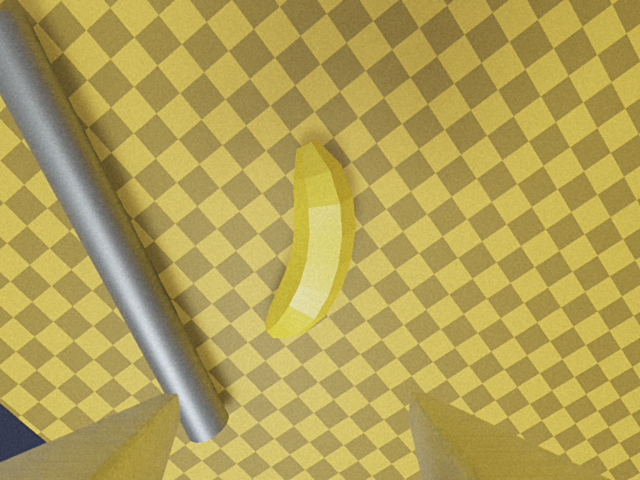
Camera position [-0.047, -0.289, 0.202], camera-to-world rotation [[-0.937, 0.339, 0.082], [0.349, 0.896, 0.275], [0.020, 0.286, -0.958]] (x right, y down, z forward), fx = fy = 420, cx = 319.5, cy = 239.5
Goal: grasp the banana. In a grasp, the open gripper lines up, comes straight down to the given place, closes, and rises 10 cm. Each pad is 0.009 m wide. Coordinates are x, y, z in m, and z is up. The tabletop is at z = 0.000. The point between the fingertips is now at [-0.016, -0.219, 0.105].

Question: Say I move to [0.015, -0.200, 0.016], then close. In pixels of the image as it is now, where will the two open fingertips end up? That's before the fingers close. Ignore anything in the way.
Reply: [194, 335] and [322, 336]

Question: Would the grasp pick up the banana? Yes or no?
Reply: No
